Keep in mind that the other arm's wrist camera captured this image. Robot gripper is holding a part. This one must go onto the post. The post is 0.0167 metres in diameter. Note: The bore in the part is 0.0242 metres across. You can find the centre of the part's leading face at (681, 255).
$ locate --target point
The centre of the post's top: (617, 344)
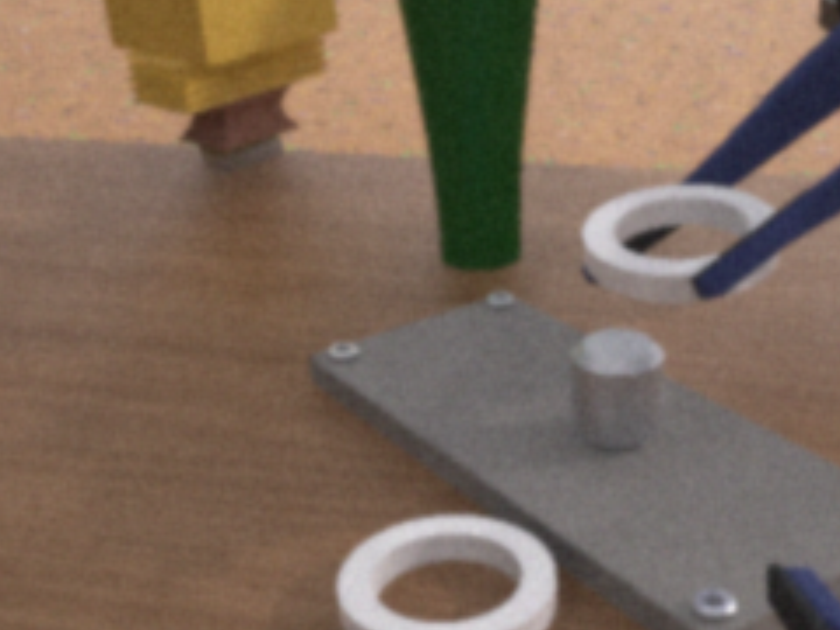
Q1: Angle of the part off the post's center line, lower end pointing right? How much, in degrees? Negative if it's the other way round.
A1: +3

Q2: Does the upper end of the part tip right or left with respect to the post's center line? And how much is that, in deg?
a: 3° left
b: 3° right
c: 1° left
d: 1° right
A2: a

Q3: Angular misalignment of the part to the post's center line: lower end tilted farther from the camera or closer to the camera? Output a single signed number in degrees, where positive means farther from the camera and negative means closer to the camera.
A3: +6

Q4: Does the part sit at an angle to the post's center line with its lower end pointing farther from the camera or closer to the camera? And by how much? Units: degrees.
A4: Farther, 6°

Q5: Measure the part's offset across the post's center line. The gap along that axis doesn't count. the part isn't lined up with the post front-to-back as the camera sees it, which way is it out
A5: back, away from the camera

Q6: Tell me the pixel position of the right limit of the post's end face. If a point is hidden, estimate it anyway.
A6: (652, 344)

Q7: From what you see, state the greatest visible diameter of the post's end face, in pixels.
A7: 71 px

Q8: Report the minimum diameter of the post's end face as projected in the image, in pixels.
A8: 31 px

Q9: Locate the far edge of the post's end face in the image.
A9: (618, 328)

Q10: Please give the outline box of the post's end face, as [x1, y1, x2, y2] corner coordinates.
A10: [581, 328, 652, 359]

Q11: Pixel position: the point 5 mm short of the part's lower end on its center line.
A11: (681, 229)

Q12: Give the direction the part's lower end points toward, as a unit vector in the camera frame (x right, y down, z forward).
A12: [0.09, 0.80, 0.59]

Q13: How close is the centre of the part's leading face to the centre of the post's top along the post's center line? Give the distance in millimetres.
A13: 13.7 mm

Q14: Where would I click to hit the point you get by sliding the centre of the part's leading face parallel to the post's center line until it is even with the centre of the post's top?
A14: (679, 325)
